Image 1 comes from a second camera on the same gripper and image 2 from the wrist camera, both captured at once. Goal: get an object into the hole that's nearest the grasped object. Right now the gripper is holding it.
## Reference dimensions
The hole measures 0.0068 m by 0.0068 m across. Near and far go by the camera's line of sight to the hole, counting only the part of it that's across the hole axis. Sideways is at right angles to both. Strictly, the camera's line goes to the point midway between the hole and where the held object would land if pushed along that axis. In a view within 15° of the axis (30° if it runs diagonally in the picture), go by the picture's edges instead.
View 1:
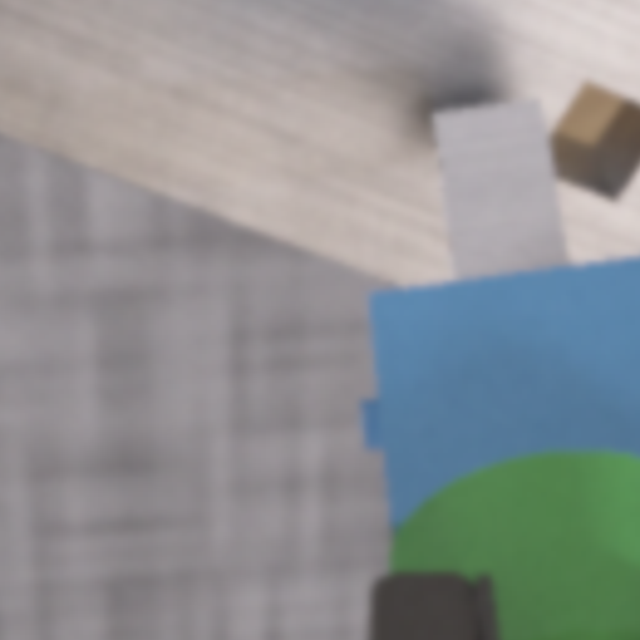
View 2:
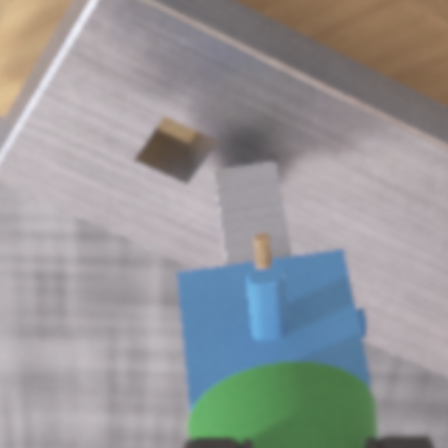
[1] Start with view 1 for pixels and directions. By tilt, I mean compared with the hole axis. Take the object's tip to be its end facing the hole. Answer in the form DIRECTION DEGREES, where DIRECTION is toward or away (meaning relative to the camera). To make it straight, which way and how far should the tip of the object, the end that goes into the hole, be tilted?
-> away 2.5
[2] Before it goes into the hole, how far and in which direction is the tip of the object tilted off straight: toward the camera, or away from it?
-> 2.5° toward the camera
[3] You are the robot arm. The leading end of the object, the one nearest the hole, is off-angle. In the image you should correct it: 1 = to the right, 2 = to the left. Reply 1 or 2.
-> 2
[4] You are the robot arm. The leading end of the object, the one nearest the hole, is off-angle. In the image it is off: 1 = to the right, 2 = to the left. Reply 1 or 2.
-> 1
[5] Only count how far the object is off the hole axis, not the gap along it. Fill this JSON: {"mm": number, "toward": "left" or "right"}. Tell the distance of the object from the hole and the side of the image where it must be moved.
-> {"mm": 6.4, "toward": "right"}
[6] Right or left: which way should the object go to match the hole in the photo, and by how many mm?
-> Right, 6.4 mm
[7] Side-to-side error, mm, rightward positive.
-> -6.4 mm
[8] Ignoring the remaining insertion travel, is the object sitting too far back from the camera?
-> No.
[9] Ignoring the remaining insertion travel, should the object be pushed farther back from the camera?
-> Yes.
